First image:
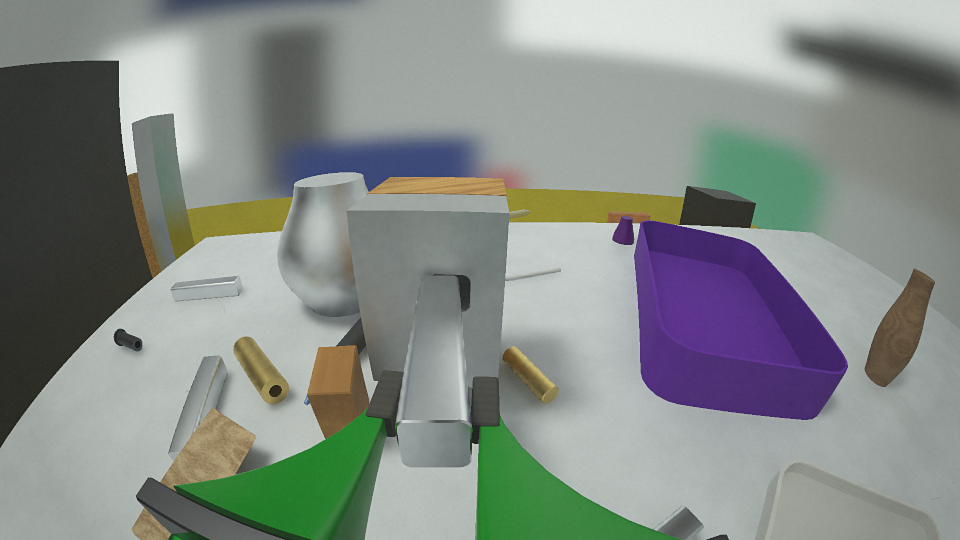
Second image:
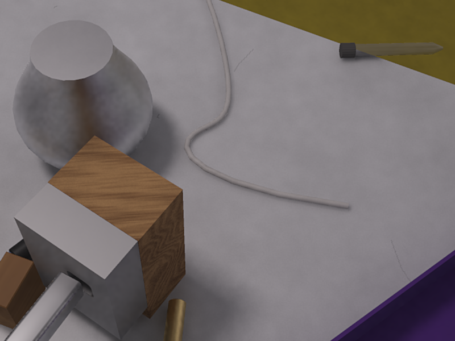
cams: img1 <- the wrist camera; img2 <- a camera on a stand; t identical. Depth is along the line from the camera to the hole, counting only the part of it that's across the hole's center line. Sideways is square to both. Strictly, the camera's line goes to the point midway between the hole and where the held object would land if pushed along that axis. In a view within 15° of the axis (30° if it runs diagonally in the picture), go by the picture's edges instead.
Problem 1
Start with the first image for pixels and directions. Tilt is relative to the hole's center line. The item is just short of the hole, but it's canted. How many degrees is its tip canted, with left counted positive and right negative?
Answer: +4.7°
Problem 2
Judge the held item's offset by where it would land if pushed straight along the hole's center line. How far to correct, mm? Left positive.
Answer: -3.6 mm
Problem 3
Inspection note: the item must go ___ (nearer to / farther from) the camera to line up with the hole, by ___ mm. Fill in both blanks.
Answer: Farther from, 1.0 mm
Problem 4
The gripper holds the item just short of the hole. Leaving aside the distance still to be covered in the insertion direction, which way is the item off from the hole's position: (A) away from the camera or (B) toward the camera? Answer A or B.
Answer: B
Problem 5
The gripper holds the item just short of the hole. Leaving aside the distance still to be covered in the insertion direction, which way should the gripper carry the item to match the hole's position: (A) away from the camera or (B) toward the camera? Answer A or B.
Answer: A
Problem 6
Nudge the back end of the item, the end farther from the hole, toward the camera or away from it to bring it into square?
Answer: Away from it
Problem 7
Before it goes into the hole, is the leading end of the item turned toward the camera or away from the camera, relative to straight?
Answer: away
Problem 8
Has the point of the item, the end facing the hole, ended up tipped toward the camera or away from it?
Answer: Away from it
